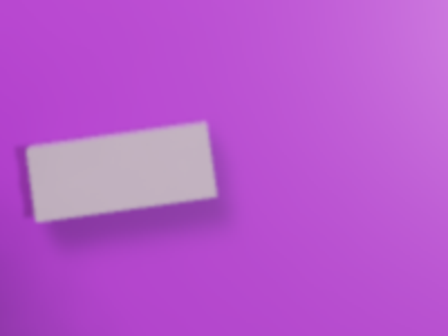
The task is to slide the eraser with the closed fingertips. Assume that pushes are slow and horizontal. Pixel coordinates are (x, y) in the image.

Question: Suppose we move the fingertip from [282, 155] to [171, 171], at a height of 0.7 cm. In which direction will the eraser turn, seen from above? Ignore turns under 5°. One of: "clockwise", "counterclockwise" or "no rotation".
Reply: no rotation
